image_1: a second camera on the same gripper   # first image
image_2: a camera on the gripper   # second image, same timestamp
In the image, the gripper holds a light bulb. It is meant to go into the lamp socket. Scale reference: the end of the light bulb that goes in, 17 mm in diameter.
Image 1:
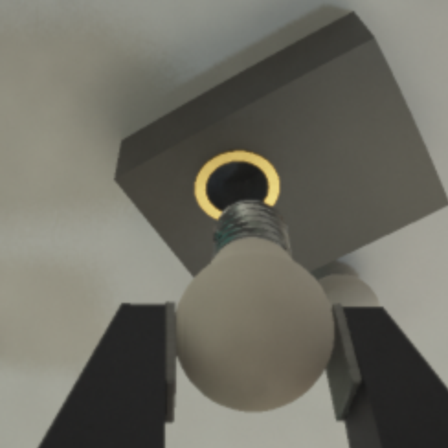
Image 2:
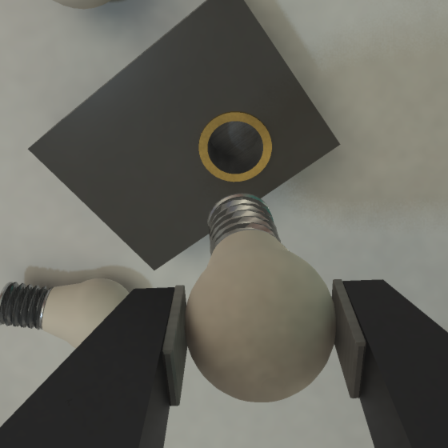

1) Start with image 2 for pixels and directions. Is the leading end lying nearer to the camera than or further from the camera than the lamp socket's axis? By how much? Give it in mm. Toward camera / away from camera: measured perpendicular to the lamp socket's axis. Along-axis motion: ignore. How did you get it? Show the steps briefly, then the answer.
Image 2: leading end at (239, 219), lamp socket at (235, 148)
Image 1: leading end at (250, 231), lamp socket at (237, 188)
Let g be the gap along the axis, d the offset away from image 2's camera, and s the offset to the right in image 2
s ≈ -0.7 mm
In image 2 it looks 18.3 mm out along the axis: 0.34 g + 0.94 d + 0.01 s = 18.3
In image 1 it looks 9.8 mm out along the axis: 0.54 g - 0.84 d - 0.12 s = 9.8
Solving: g = 30.9 mm, d = 8.3 mm
Final answer: 8.3 mm further

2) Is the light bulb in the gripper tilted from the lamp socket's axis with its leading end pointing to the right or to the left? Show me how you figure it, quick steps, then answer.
Leading end at (239, 219)
30 mm back along its center line: (256, 300)
If it were straight, that would be at (245, 291)
The difference has a component of 9.3 px to the right
At about 4.96 px/mm, that's 9.3 / 4.96 = 1.9 mm
Its rear end leans asin(1.9 / 30) = 4° that way, so its leading end points to the left
Final answer: Left

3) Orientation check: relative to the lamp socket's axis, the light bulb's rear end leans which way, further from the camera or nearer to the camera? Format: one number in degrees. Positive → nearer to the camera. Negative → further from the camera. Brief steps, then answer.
If it were straight, the light bulb would be seen about 29° from end-on
It's seen about 34° from end-on
Its rear end leans 34 - 29 = 5° further from the camera, so its leading end points nearer to the camera
Final answer: -5
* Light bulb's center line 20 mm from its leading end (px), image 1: (252, 282)
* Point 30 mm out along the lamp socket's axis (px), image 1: (245, 257)
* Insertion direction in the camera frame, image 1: [0.04, -0.61, 0.79]
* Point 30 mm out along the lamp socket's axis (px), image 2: (239, 188)
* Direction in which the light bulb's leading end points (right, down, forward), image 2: [-0.13, -0.52, 0.84]
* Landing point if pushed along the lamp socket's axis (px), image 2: (235, 173)
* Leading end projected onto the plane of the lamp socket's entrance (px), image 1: (241, 161)

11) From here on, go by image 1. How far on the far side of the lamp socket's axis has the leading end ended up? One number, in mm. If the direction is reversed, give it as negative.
-8.2
